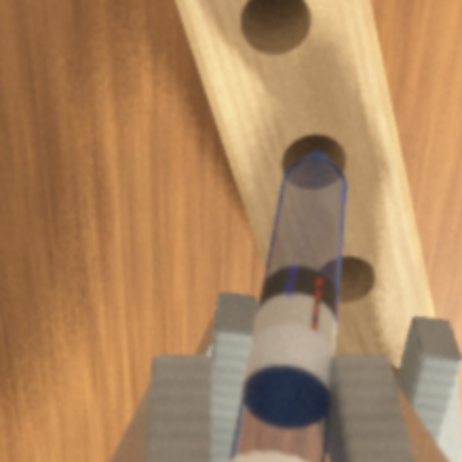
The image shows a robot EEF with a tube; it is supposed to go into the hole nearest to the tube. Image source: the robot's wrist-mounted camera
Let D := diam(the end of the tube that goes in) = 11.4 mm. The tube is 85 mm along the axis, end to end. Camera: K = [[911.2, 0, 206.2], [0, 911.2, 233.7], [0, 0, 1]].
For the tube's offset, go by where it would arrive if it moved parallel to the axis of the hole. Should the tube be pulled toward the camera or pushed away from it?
pushed

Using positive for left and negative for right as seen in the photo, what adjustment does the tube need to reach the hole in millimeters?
+0.9 mm

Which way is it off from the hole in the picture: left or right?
Right

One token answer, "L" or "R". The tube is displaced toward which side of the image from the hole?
R

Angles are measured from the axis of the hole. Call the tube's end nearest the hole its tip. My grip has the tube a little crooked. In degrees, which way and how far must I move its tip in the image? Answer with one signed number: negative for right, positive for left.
9.2°
